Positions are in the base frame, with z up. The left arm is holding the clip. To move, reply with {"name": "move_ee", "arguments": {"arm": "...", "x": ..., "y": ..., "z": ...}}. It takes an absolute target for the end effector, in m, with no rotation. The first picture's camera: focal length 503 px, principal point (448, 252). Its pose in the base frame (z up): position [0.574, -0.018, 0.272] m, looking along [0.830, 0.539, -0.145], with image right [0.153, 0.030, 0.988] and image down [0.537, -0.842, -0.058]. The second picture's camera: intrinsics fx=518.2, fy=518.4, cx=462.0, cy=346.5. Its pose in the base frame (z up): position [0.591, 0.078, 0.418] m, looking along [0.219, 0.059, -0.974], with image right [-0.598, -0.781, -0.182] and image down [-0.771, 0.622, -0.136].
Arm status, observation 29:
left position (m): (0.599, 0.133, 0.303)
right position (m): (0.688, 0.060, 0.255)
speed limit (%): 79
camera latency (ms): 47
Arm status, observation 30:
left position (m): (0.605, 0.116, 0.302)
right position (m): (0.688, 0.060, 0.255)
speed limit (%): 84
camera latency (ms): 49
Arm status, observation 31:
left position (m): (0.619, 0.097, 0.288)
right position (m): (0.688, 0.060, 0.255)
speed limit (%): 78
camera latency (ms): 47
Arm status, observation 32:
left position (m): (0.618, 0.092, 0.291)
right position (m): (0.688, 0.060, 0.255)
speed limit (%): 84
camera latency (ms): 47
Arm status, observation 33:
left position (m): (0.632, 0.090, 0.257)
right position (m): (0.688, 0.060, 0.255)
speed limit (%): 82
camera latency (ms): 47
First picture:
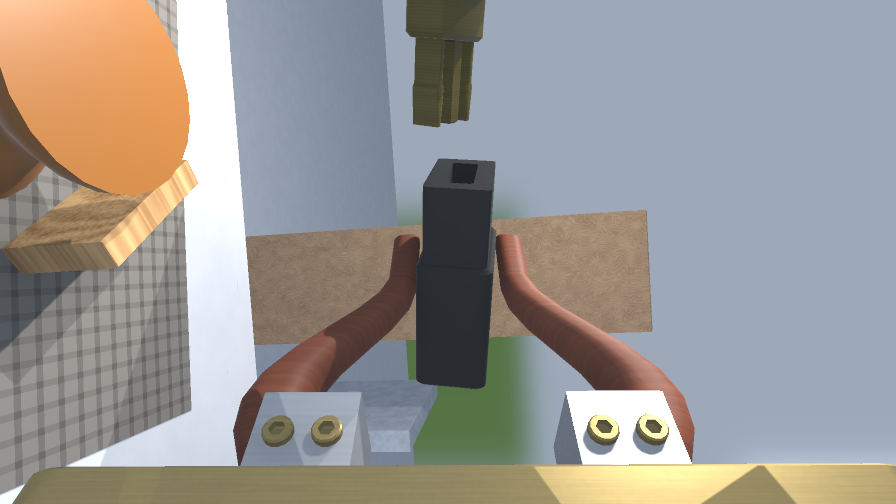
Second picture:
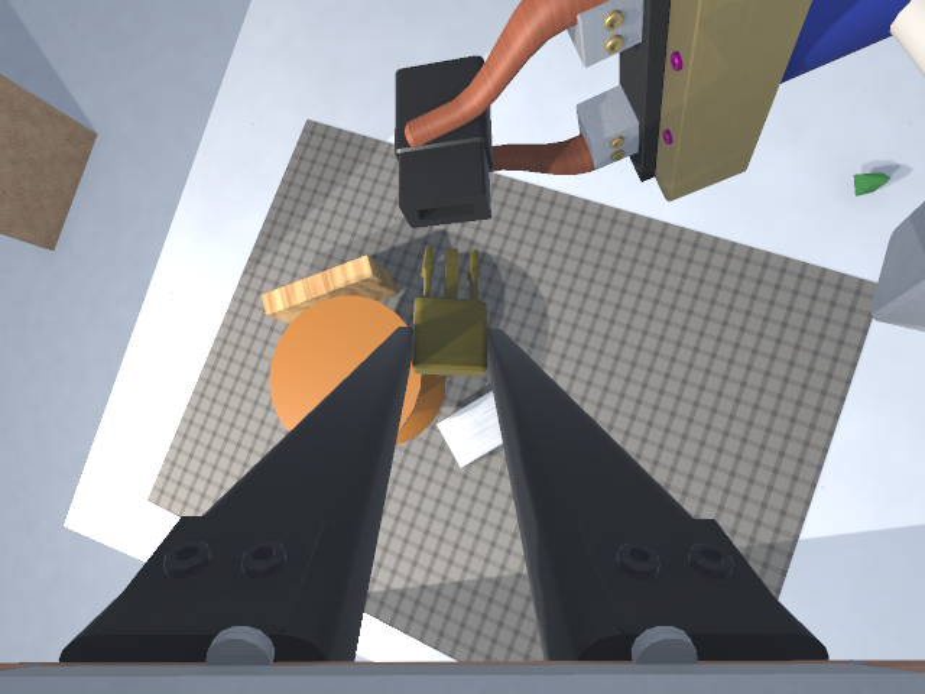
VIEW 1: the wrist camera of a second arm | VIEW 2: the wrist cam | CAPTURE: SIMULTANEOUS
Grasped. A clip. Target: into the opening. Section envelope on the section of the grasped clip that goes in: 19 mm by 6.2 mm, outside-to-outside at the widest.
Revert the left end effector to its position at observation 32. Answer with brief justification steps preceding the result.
Now at (0.632, 0.090, 0.257)
Move by (-0.014, 0.002, 0.034)
x: 0.632 - 0.014 = 0.618
y: 0.090 + 0.002 = 0.092
z: 0.257 + 0.034 = 0.291
Answer: {"name": "move_ee", "arguments": {"arm": "left", "x": 0.618, "y": 0.092, "z": 0.291}}

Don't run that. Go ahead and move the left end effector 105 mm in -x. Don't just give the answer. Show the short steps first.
Now at (0.632, 0.090, 0.257)
Move by (-0.105, 0.000, 0.000)
x: 0.632 - 0.105 = 0.527
y: 0.090 + 0.000 = 0.090
z: 0.257 + 0.000 = 0.257
Answer: {"name": "move_ee", "arguments": {"arm": "left", "x": 0.527, "y": 0.090, "z": 0.257}}
